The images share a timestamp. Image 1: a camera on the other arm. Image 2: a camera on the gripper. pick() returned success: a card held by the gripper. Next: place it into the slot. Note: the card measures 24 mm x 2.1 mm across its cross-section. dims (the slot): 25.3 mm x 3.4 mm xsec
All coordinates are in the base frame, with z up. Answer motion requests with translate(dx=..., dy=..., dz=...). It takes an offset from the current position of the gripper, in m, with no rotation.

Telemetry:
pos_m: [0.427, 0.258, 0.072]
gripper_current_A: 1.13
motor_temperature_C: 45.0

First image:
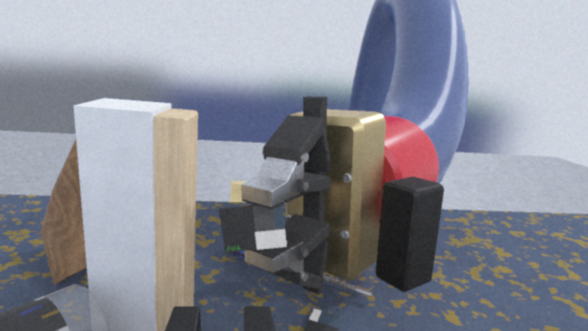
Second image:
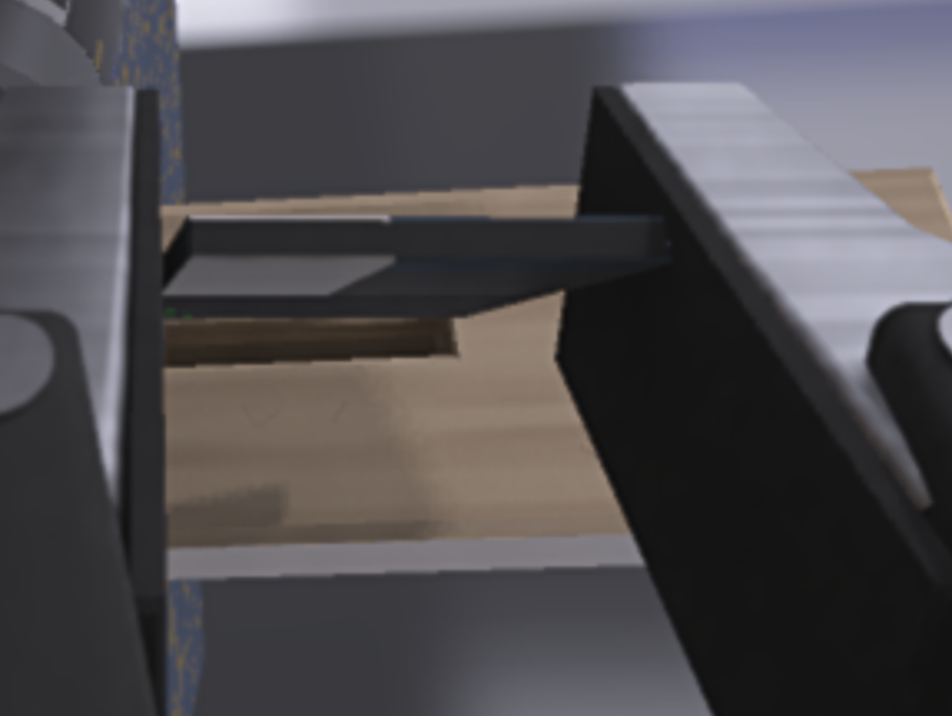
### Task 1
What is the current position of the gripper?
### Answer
[0.427, 0.258, 0.072]
